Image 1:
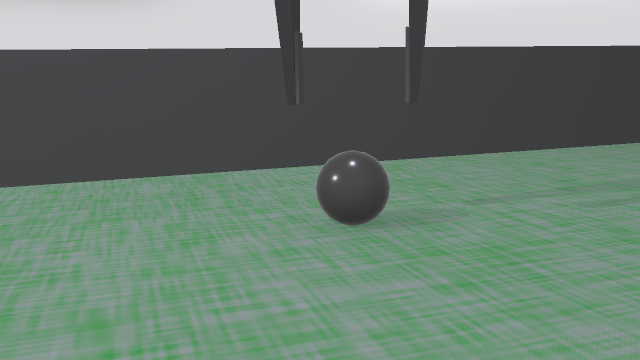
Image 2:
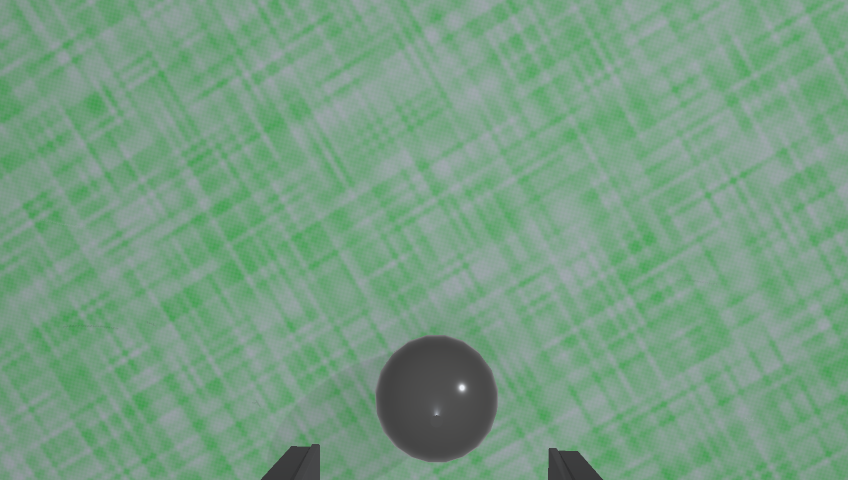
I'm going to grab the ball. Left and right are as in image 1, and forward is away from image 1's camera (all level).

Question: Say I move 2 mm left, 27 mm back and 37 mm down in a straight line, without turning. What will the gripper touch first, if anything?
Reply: Nothing
